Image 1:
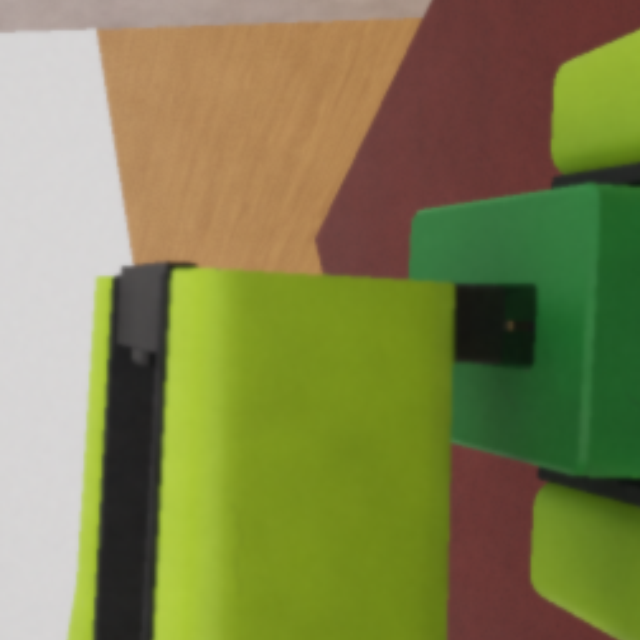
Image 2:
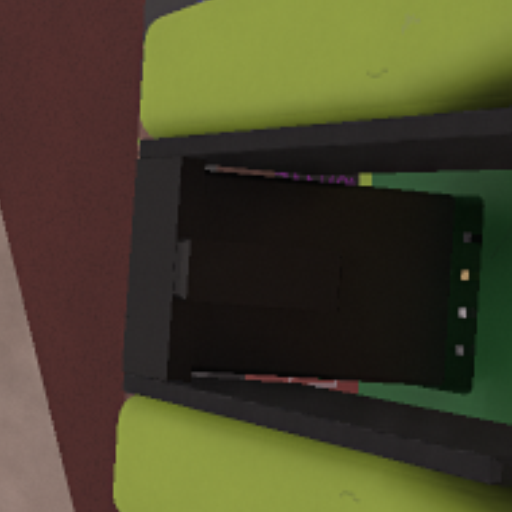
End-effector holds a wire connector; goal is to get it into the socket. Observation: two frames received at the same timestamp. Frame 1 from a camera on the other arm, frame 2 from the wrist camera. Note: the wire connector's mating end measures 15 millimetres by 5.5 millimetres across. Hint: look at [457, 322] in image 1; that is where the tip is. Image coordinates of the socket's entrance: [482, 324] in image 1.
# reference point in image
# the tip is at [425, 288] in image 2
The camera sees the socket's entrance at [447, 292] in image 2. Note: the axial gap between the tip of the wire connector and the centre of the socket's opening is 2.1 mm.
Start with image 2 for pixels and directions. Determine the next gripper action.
It's lined up and straight, so slide it straight in.
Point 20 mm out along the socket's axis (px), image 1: [225, 310]
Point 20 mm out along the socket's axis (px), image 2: [225, 274]
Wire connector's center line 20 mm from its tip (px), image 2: [201, 270]
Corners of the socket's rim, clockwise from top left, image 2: [424, 195], [485, 195], [472, 396], [412, 385]
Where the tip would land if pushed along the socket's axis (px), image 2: [447, 290]
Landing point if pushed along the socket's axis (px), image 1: [483, 324]
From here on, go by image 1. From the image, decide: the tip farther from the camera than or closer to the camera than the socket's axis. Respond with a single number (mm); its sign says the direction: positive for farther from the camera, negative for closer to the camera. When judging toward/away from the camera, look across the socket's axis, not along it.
-0.2
